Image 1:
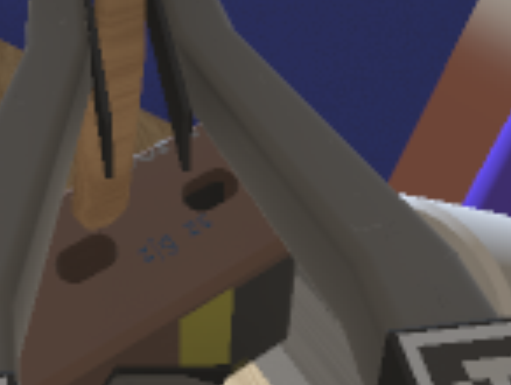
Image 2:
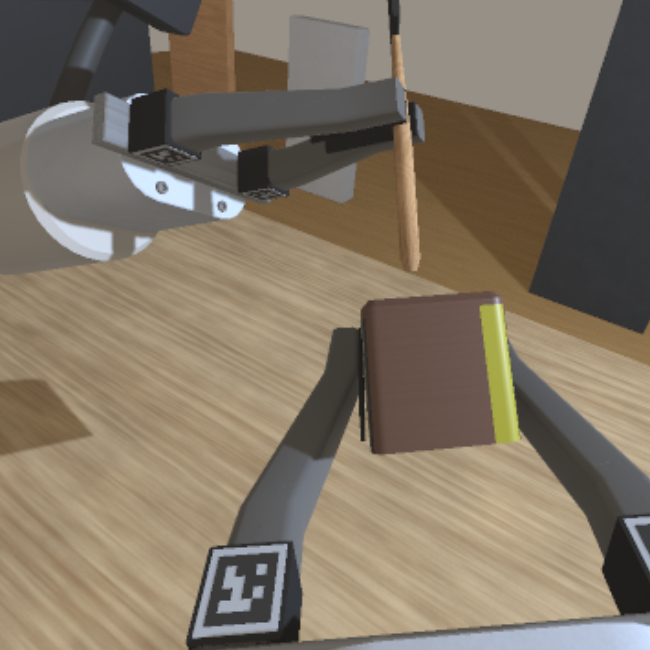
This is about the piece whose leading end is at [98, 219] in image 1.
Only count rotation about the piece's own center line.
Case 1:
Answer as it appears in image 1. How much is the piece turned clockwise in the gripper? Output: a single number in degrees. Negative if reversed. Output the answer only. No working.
-21.1
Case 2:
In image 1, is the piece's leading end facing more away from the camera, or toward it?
Away
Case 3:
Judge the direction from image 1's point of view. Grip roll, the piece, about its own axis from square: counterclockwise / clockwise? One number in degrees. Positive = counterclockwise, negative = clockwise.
21.1
